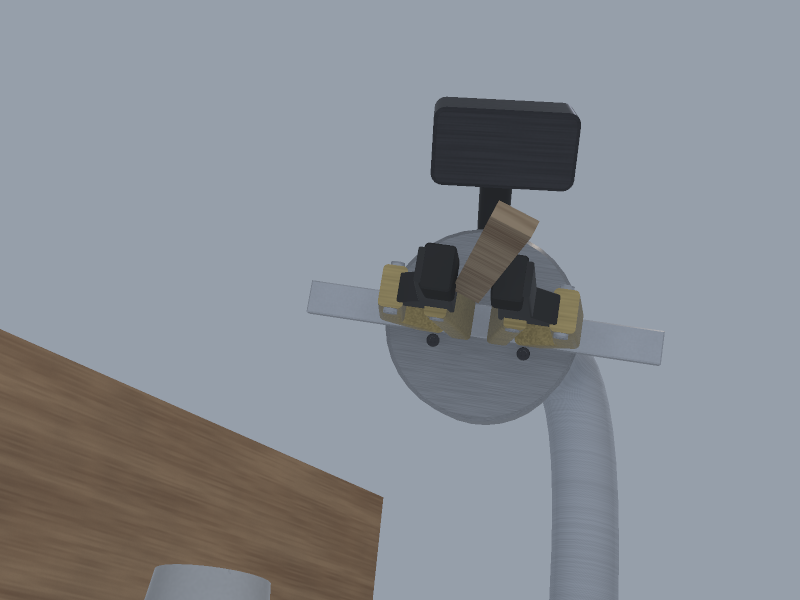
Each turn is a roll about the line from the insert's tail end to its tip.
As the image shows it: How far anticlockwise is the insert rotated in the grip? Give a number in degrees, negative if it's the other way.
-19

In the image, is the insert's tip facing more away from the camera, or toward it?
toward

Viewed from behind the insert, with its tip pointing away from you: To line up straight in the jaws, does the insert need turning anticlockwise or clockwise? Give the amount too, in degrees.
19° clockwise
